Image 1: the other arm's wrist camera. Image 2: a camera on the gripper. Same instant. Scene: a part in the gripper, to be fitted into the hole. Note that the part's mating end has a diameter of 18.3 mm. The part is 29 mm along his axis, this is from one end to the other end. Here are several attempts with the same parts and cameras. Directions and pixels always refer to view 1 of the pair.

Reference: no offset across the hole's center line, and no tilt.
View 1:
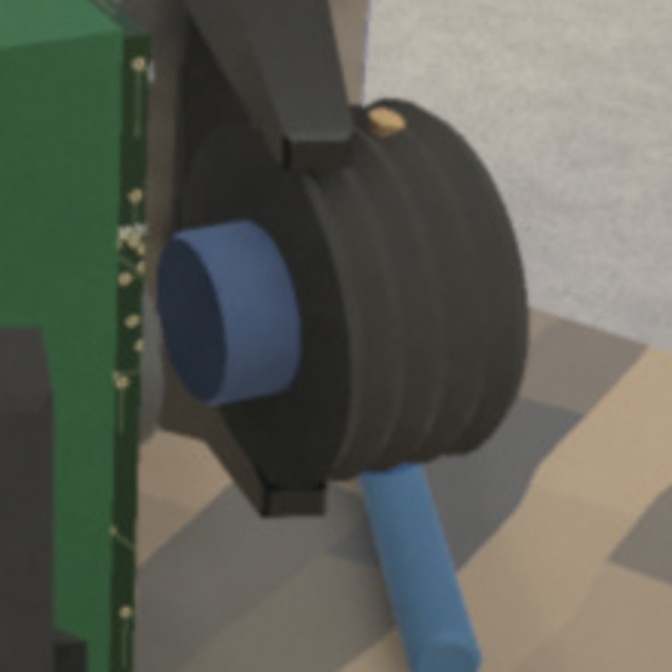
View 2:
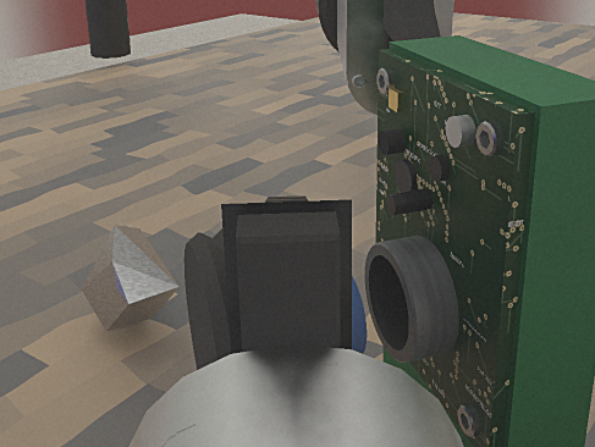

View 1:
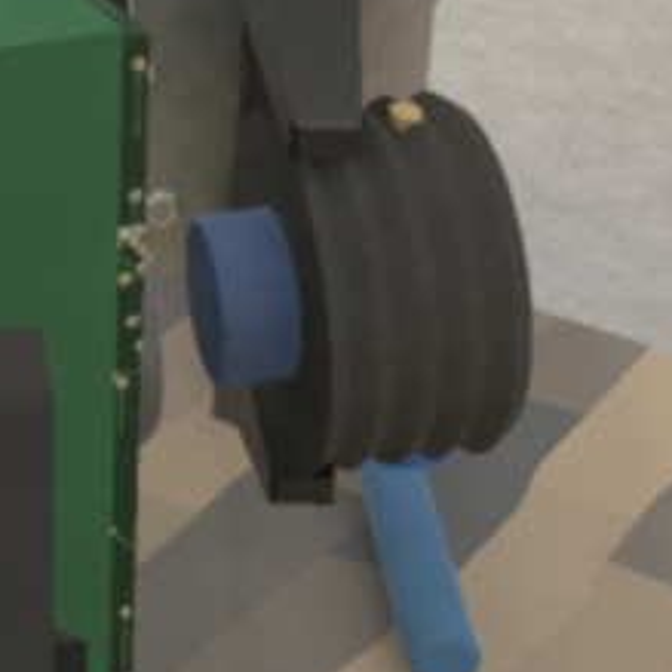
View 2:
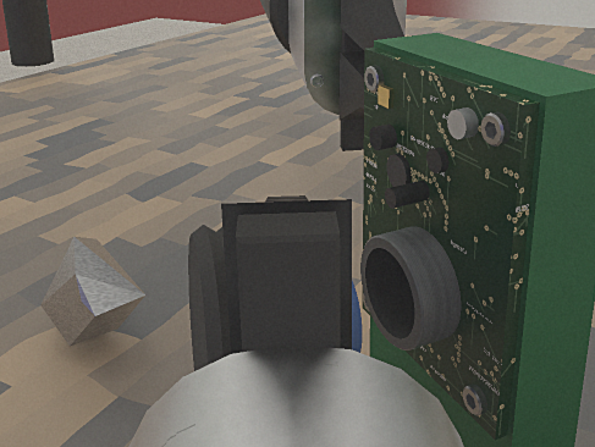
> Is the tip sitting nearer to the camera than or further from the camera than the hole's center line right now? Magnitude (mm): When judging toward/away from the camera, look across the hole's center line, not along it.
Further, 3 mm

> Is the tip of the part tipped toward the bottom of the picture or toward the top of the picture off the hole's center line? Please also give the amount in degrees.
Up, 3.7 degrees

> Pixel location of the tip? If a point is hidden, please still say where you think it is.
(203, 301)

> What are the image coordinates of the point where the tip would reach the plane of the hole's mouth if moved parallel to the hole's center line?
(106, 320)

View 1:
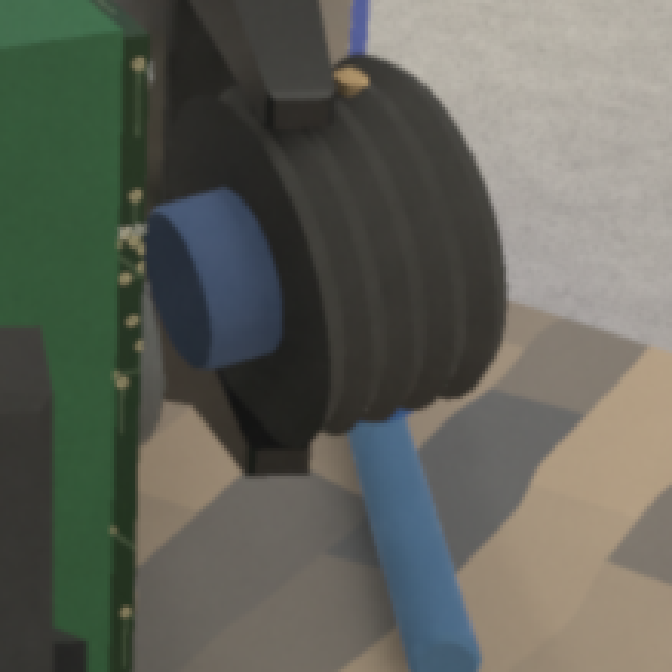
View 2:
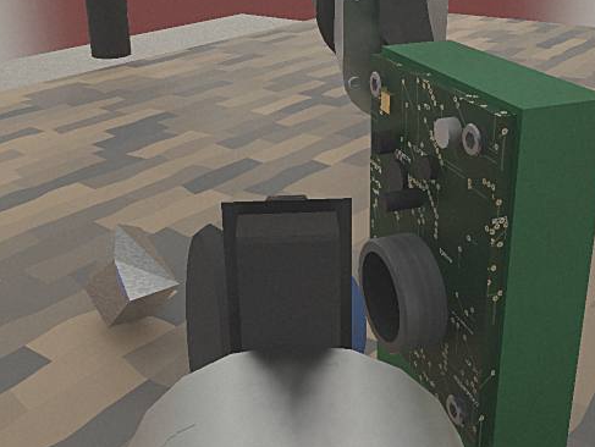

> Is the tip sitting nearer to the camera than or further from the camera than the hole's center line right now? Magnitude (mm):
Further, 4 mm

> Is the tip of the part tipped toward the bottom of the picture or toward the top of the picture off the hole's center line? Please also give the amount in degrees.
Down, 5.1 degrees

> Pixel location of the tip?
(176, 290)

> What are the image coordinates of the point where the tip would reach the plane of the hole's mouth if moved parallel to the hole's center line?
(98, 305)
